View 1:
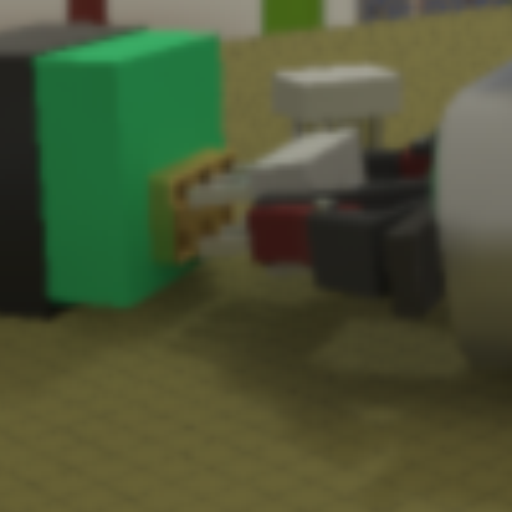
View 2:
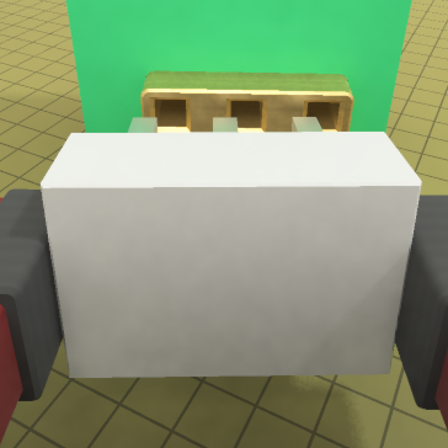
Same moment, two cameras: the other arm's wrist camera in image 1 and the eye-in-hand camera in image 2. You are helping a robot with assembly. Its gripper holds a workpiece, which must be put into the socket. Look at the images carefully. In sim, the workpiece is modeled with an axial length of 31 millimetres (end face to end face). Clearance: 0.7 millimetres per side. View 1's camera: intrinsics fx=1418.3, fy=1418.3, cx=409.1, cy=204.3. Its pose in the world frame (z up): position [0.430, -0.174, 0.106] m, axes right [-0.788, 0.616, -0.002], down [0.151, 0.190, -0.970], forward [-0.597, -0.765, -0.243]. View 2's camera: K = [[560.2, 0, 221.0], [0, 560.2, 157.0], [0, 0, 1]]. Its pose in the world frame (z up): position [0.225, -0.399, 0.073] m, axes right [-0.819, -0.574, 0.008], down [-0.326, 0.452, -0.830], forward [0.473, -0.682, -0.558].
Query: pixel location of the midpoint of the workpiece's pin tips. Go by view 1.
(218, 210)
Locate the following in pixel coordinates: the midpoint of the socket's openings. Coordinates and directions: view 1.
(207, 206)
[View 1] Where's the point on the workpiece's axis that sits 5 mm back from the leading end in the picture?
(237, 208)
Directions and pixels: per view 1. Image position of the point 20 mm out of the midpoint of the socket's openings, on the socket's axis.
(284, 212)
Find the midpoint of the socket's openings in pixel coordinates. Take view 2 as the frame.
(245, 149)
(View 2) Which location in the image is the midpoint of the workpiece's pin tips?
(224, 164)
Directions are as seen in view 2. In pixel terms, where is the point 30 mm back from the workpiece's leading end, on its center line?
(230, 282)
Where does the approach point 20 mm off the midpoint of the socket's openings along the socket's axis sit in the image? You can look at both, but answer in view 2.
(247, 230)
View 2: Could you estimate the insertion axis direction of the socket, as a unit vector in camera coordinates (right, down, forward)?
[0.02, -0.56, 0.83]
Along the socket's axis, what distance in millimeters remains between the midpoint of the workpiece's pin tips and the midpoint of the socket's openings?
4.6 mm
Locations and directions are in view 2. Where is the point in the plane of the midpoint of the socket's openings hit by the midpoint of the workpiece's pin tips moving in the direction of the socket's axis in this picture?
(225, 148)
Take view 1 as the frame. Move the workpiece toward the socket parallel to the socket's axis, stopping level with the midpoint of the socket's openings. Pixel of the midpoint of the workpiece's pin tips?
(200, 209)
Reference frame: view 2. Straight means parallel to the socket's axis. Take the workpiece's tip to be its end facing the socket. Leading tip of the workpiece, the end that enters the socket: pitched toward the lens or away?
Away
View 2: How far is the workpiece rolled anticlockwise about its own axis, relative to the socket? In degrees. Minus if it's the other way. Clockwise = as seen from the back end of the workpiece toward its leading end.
+0.4
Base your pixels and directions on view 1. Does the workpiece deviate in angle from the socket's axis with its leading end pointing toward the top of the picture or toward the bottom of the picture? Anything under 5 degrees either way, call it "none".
down
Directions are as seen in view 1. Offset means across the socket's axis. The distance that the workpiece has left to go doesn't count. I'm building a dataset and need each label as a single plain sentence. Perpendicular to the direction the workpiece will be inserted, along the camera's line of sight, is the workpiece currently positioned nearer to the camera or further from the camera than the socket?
It is positioned nearer to the camera.
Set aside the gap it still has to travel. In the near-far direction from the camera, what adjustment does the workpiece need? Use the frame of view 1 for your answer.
Move it farther from the camera.
